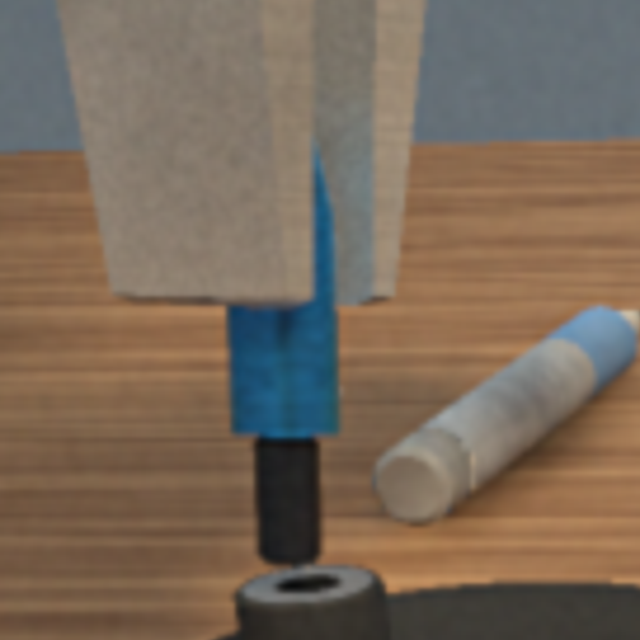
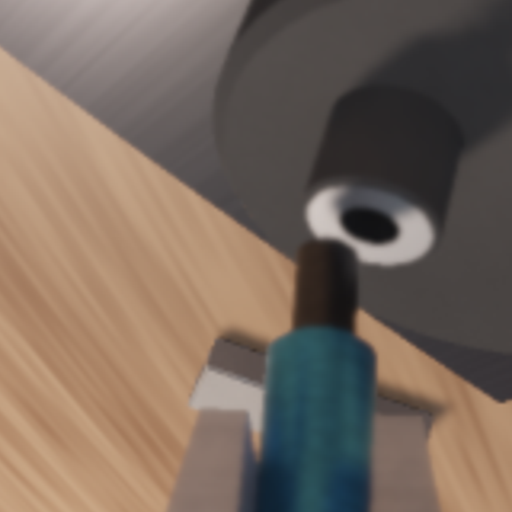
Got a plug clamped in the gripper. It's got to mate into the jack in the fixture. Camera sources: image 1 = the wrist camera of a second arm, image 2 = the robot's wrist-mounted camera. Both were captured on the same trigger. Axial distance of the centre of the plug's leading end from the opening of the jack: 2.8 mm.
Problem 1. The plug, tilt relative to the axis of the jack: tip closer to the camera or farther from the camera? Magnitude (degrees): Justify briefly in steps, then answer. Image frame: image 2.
If it were straight, the plug would be seen about 57° from end-on
It's seen about 54° from end-on
Its back end leans 57 - 54 = 3° closer to the camera, so its tip points farther from the camera
Answer: 3° farther

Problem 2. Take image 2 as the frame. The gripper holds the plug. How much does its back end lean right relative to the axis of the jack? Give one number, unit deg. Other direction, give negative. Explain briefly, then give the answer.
Tip at (328, 248)
20 mm back along its center line: (316, 454)
If it were straight, that would be at (268, 450)
The difference has a component of 47.3 px right
At about 12.86 px/mm, that's 47.3 / 12.86 = 3.7 mm
Its back end leans asin(3.7 / 20) = 11° that way, so its tip points left
Answer: 11

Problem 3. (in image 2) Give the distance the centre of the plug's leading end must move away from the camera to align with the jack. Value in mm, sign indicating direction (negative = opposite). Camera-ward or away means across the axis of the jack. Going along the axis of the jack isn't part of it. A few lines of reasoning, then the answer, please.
Image 2: tip at (328, 248), jack at (369, 226)
Image 1: tip at (290, 564), jack at (308, 584)
Let g be the gap along the axis, d the offset away from image 2's camera, and s the offset to the right in image 2
s ≈ -2.9 mm
In image 2 it looks 2.9 mm out along the axis: 0.82 g + 0.57 d + 0.01 s = 2.9
In image 1 it looks 1.9 mm out along the axis: 0.96 g - 0.19 d + 0.19 s = 1.9
Solving: g = 2.8 mm, d = 1.1 mm
Answer: -1.1
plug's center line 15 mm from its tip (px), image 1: (284, 384)
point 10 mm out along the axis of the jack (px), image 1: (293, 471)
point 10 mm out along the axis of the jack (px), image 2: (343, 321)
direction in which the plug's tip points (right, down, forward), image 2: [0.01, -0.69, 0.72]
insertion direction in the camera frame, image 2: [0.20, -0.69, 0.70]
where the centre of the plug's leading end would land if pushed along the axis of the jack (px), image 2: (335, 223)
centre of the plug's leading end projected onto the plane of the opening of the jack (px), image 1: (294, 595)

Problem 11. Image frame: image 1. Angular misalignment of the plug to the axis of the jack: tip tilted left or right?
left

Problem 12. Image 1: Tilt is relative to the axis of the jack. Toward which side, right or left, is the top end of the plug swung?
right
